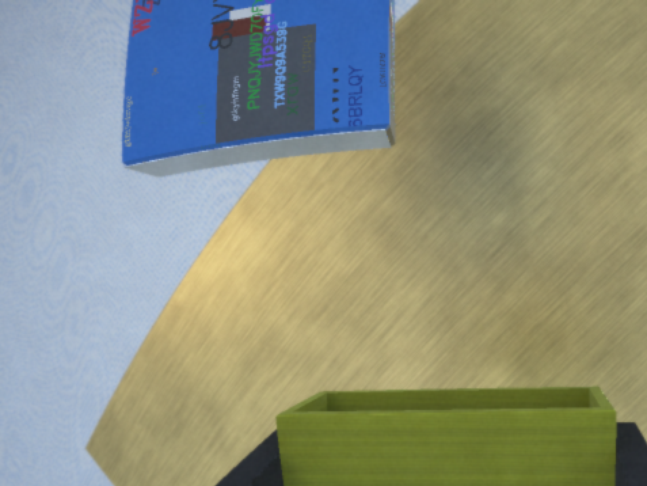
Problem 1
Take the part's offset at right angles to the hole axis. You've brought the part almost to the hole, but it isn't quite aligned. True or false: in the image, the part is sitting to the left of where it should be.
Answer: True

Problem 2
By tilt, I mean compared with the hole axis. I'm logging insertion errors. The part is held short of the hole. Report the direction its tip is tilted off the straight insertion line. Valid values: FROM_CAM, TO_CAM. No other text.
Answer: FROM_CAM

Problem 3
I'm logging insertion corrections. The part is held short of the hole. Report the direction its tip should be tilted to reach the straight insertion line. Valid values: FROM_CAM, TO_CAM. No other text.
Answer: TO_CAM

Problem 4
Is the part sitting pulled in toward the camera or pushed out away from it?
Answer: Pushed out away from the camera, 14.1 mm.
